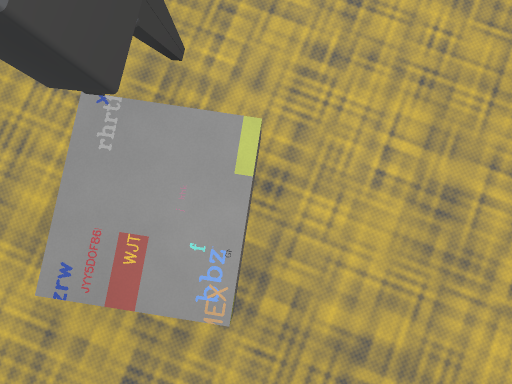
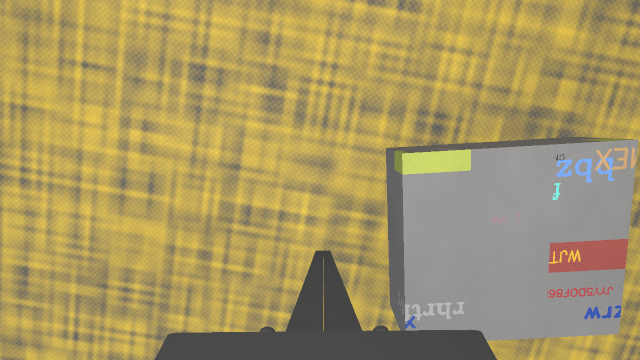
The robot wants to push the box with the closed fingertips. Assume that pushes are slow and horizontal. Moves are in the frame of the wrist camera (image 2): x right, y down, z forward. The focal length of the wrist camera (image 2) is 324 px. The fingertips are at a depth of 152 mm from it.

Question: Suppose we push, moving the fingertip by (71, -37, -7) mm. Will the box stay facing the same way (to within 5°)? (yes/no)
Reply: no

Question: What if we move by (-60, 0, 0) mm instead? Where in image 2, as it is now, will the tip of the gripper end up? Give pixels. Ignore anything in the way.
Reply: (195, 254)
